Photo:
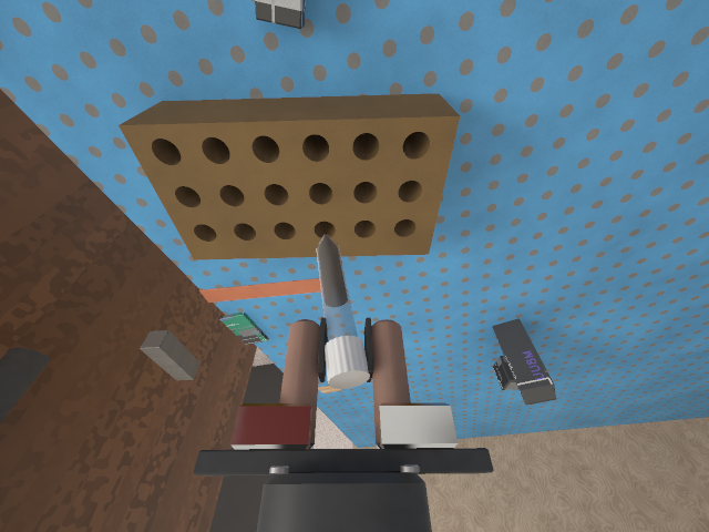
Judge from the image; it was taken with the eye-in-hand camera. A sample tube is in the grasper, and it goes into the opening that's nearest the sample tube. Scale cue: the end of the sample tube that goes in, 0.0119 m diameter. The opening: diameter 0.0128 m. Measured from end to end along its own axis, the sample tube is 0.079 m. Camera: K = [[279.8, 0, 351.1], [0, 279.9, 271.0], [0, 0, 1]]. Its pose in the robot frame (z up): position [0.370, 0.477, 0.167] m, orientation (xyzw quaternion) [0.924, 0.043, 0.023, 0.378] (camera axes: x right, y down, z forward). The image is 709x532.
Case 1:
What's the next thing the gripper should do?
Tilt the sample tube's tail end 9° to the left, pivoting on its tip. Shift the sample tube 1 mm to the left and 8 mm away from the viewer. Then slide it straight in.
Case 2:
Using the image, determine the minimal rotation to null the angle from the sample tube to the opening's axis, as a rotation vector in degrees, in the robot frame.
[-1, -9, 0]
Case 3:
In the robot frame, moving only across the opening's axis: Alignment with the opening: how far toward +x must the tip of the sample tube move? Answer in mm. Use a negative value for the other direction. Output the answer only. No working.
-1
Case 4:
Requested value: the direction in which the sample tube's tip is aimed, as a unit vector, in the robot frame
[-0.16, 0.02, -0.99]
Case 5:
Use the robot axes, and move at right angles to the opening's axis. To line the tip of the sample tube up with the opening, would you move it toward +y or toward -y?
-y
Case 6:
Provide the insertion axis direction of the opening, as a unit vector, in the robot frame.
[0.00, 0.00, -1.00]
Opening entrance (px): (324, 230)
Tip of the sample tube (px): (325, 236)
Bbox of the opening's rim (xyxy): [314, 221, 335, 238]
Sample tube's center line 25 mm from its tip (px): (331, 269)
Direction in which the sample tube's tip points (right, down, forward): [-0.17, -0.72, 0.68]
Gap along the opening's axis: 16 mm
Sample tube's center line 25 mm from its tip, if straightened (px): (322, 268)
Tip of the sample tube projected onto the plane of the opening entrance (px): (327, 219)
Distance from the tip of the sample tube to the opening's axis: 8 mm
